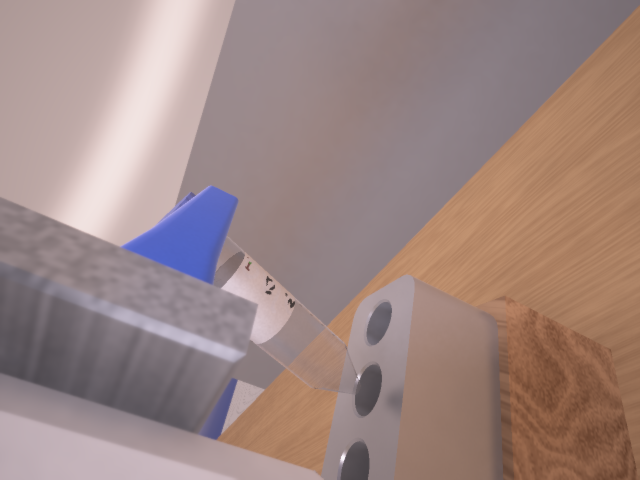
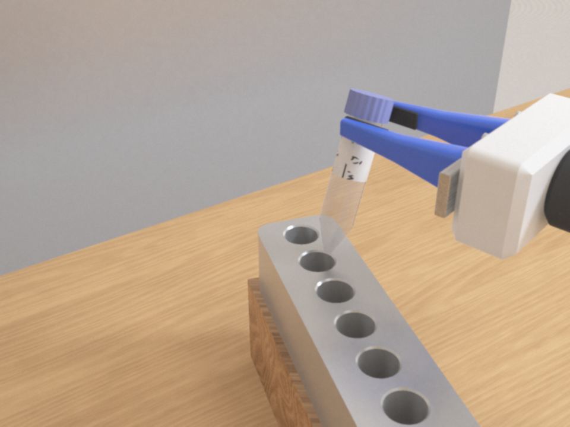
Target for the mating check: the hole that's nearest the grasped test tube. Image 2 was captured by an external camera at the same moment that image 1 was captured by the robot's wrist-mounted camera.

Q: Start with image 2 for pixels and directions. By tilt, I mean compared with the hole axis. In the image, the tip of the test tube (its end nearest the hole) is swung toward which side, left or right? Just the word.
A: left

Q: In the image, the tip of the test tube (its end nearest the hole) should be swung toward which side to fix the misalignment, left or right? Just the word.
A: right

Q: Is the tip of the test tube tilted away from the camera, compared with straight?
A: No

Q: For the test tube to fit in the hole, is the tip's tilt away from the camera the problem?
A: No

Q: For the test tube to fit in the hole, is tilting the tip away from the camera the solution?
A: Yes

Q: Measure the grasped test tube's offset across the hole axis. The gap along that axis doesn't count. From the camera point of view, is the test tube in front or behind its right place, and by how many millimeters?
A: In front, 0.7 mm

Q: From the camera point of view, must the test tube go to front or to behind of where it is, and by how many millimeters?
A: To behind, 0.7 mm

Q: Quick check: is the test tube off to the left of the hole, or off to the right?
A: It's off to the right.
